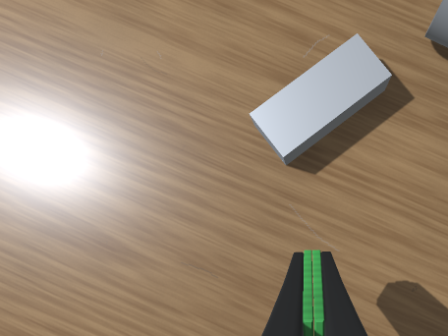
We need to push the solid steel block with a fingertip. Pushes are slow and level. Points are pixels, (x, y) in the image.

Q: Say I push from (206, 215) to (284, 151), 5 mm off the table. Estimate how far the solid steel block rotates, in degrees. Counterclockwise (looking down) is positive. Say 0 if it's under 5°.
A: 0
